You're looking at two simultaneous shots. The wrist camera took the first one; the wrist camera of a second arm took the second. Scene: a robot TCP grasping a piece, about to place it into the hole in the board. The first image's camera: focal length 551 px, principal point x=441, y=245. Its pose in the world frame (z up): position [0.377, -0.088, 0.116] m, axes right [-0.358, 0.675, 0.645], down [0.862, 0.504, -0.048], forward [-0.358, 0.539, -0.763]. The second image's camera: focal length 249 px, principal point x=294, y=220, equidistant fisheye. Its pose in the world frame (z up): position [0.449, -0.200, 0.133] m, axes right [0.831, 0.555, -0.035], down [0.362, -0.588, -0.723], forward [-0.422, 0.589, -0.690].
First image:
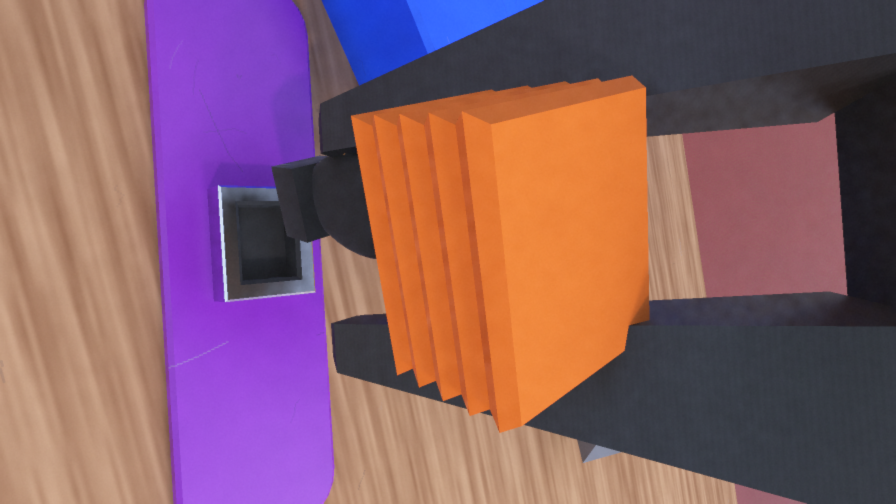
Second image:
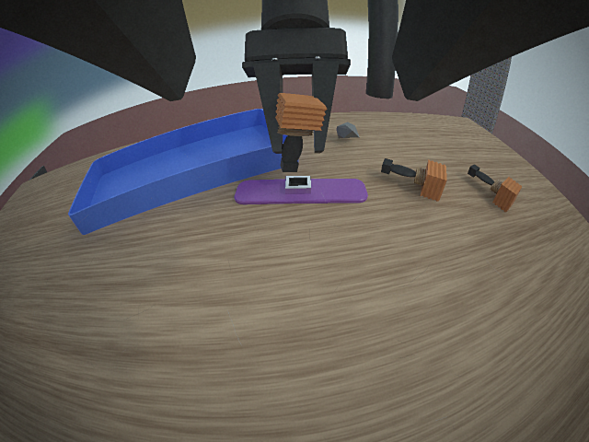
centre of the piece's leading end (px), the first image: x=301, y=195
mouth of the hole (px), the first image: x=270, y=241
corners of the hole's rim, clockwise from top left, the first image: x=239, y=204, x=294, y=204, x=298, y=276, x=244, y=280
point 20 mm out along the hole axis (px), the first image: x=318, y=235
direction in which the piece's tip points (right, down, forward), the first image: [-0.65, -0.15, 0.75]
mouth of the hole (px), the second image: x=298, y=181
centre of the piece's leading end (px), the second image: x=288, y=169
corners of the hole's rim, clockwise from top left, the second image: x=289, y=178, x=306, y=177, x=306, y=185, x=289, y=185
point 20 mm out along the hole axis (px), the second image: x=297, y=161
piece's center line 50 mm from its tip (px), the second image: x=299, y=114
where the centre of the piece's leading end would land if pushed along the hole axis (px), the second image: x=289, y=180
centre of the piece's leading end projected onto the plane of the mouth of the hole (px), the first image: x=275, y=202

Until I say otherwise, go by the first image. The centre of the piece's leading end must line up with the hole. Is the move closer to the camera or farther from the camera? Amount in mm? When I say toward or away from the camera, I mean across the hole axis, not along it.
closer, 3 mm

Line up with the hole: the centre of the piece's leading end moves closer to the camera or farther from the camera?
closer

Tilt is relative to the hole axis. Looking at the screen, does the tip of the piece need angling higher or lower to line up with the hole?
Lower

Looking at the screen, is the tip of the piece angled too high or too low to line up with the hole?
Too high

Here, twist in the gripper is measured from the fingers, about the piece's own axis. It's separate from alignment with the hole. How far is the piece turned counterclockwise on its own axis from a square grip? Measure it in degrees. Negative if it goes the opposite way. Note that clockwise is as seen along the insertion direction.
+15.0

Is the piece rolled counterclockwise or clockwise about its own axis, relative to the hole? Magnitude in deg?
counterclockwise, 15.0 deg
